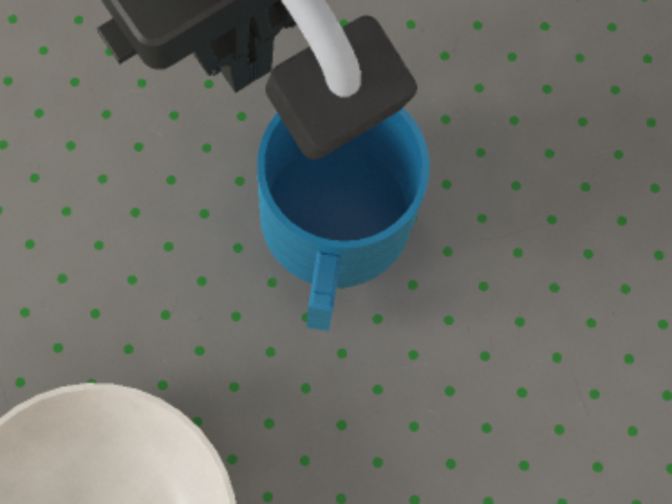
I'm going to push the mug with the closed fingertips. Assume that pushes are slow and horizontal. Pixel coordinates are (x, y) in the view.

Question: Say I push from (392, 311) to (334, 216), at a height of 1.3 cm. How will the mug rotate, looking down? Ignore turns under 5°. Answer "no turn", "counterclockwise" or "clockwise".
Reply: no turn
